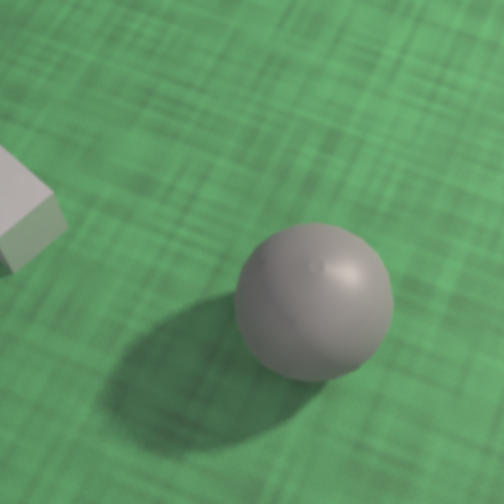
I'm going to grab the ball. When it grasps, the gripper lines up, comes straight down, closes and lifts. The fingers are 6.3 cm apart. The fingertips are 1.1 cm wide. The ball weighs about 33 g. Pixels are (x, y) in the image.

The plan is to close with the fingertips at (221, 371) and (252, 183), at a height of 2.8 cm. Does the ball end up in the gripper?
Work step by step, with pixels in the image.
Way in: clear.
The fingers overlap it by 1.1 cm from their tips.
They only catch its edge, so the first finger pushes it aside.
Answer: No.
